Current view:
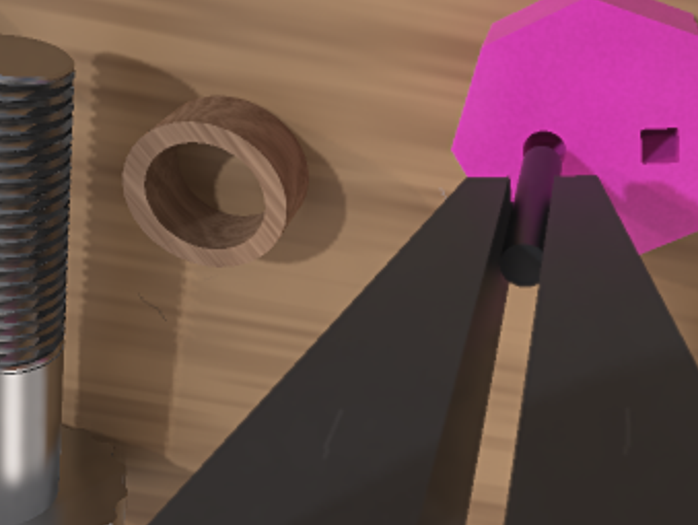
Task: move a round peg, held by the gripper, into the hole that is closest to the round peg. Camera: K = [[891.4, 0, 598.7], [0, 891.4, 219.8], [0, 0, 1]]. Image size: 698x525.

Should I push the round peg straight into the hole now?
Yes. It's lined up and straight, so push it straight in.
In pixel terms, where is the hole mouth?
x=544, y=151
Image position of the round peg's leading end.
x=542, y=164
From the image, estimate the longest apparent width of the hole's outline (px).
44
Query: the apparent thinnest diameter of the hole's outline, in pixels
40
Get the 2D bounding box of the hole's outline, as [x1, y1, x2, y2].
[522, 130, 566, 171]
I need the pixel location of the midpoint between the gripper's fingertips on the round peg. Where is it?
x=534, y=211
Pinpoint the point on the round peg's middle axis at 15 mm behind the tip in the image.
x=534, y=209
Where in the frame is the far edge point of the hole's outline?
x=541, y=170
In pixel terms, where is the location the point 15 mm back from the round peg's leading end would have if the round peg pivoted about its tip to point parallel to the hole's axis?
x=534, y=209
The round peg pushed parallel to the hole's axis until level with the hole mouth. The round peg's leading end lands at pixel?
x=544, y=151
